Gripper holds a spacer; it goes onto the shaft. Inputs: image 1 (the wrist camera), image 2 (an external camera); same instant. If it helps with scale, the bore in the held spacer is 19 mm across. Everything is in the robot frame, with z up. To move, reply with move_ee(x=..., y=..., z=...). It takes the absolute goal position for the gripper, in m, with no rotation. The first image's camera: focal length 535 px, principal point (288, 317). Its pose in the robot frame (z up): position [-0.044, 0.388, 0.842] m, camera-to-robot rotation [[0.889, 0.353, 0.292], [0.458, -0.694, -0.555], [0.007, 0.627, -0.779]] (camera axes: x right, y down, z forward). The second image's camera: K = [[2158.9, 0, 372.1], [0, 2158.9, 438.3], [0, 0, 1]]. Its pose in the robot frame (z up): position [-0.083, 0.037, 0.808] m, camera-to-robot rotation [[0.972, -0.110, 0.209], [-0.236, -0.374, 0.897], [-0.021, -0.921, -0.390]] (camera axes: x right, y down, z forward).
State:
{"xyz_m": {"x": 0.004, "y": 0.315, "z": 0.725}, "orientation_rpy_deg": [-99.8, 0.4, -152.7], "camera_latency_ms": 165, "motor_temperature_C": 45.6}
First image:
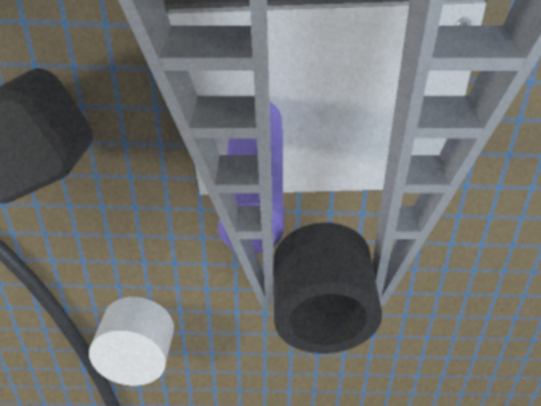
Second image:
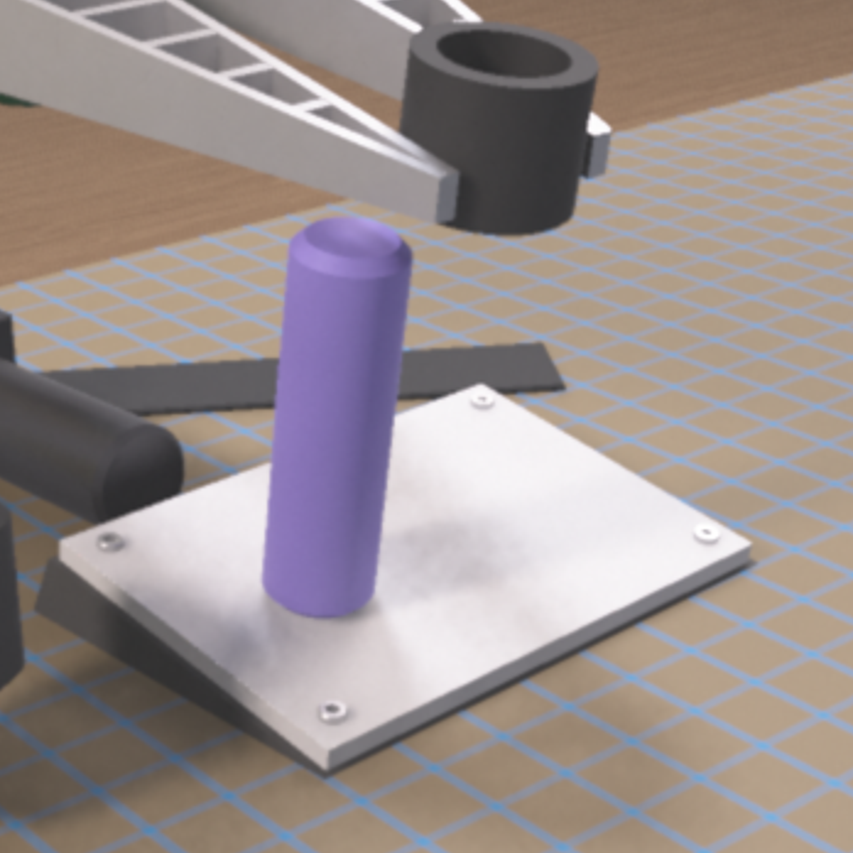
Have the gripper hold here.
move_ee(x=0.004, y=0.315, z=0.725)
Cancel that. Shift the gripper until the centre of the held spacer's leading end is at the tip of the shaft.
move_ee(x=-0.016, y=0.312, z=0.722)
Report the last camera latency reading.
165 ms
